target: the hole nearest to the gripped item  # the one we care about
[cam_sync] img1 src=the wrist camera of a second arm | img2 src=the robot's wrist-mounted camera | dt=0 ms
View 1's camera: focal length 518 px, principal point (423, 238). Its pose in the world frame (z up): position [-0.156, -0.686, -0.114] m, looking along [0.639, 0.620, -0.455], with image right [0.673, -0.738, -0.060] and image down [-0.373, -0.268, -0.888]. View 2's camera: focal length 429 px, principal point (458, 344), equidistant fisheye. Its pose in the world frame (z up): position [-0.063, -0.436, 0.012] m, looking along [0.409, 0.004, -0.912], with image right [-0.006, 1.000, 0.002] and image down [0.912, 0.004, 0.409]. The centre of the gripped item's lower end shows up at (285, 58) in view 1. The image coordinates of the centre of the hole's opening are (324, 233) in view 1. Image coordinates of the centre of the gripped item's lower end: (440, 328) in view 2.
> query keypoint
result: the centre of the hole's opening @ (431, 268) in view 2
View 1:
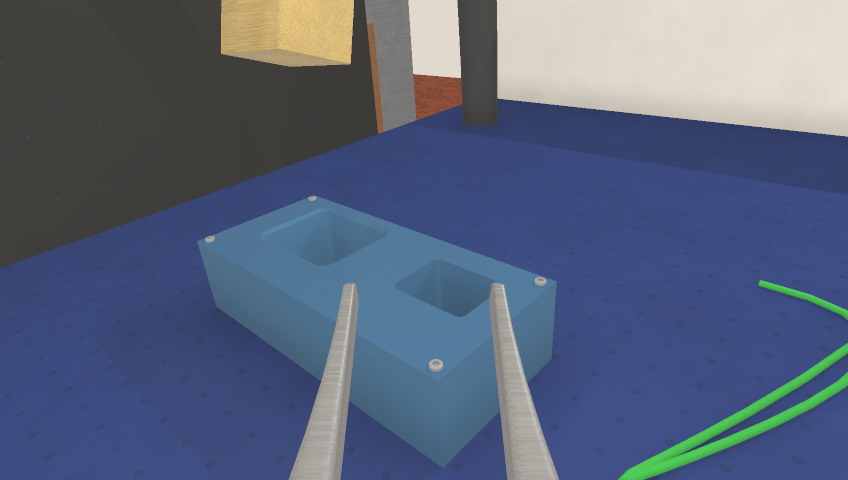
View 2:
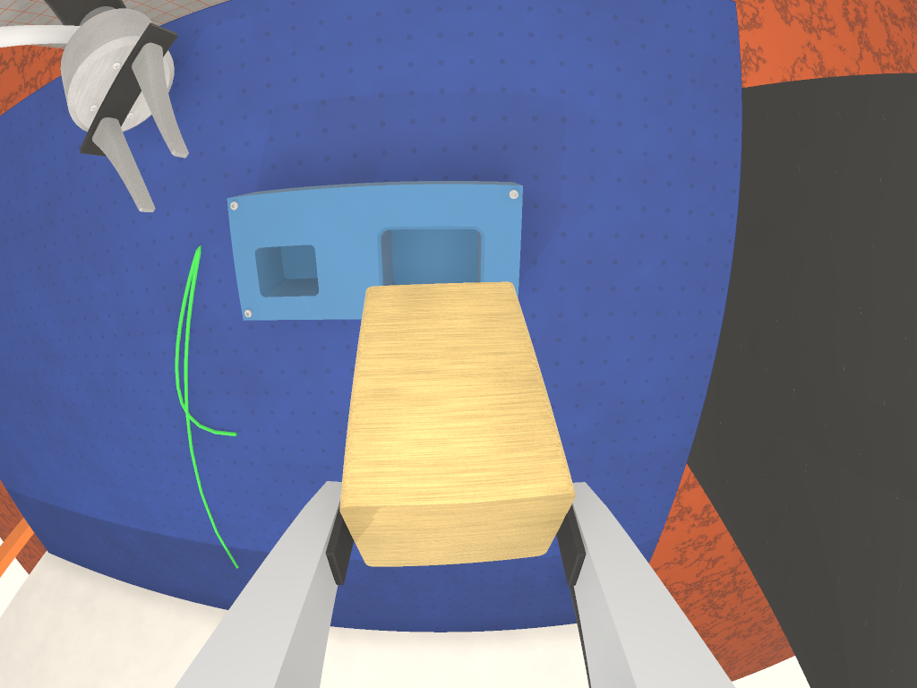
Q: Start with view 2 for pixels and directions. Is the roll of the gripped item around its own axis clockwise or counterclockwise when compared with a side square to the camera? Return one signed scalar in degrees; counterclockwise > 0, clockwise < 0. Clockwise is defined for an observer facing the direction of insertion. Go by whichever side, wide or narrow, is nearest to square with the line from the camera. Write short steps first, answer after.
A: Across its tip, its midline runs from (371, 330) to (509, 325)
Square to the camera, that would run from (371, 333) to (509, 322)
So it's rolled about 3° clockwise
Final answer: -3
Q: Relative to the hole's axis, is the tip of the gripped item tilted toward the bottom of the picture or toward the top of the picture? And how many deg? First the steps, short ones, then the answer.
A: Tip at (440, 328)
50 mm back along its center line: (448, 427)
If it were straight, that would be at (434, 391)
The difference has a component of 40.7 px toward the bottom of the picture
At about 2.71 px/mm, that's 40.7 / 2.71 = 15.0 mm
Its back end leans asin(15.0 / 50) = 17° that way, so its tip points toward the top of the picture
Final answer: Up, 17°
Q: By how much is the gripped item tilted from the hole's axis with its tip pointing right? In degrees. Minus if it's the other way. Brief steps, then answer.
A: Tip at (440, 328)
50 mm back along its center line: (448, 427)
If it were straight, that would be at (434, 391)
The difference has a component of 12.7 px right
At about 3.24 px/mm, that's 12.7 / 3.24 = 3.9 mm
Its back end leans asin(3.9 / 50) = 4° that way, so its tip points left
Final answer: -4
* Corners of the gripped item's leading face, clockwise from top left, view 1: (218, 53), (279, 48), (352, 64), (290, 66)
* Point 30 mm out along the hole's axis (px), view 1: (316, 185)
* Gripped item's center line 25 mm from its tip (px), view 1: (286, 7)
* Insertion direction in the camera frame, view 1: [0.06, 0.89, 0.46]
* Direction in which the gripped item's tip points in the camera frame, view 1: [-0.09, 0.98, 0.19]
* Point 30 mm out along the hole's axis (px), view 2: (427, 281)
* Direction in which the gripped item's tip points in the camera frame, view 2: [-0.08, -0.66, 0.74]
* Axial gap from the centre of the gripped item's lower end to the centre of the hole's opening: 98.0 mm
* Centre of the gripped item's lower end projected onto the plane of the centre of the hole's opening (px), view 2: (446, 268)
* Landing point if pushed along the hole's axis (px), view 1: (314, 229)
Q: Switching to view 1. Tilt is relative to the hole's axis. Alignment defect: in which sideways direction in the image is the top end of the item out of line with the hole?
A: Right
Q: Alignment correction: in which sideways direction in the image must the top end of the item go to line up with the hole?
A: Left
